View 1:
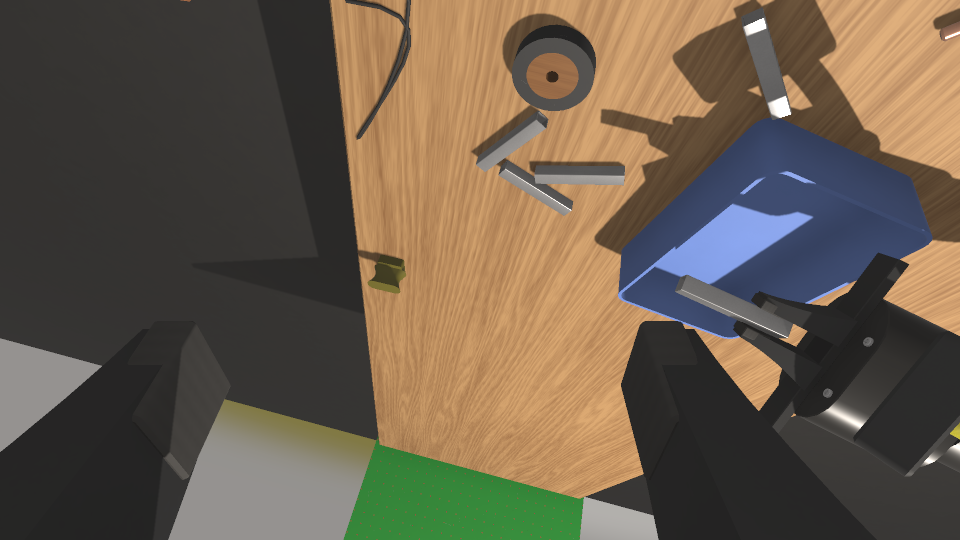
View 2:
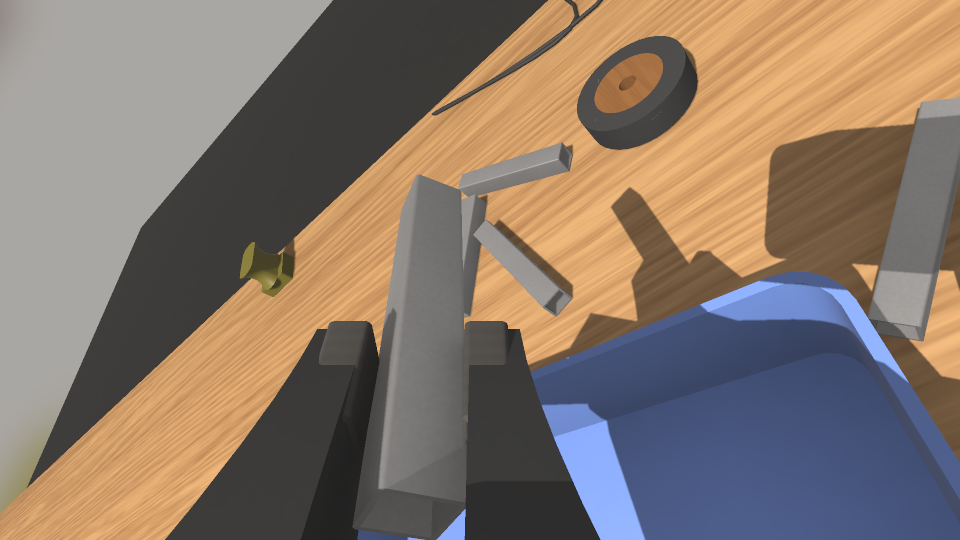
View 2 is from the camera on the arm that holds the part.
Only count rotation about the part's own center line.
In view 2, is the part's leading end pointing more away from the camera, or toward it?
away
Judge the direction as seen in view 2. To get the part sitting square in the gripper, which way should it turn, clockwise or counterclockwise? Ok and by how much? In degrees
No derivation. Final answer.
counterclockwise, 25°
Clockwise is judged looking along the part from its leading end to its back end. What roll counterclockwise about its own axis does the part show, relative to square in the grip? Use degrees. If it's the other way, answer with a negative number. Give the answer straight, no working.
25
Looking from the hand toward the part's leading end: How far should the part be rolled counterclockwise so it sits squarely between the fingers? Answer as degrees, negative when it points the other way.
25
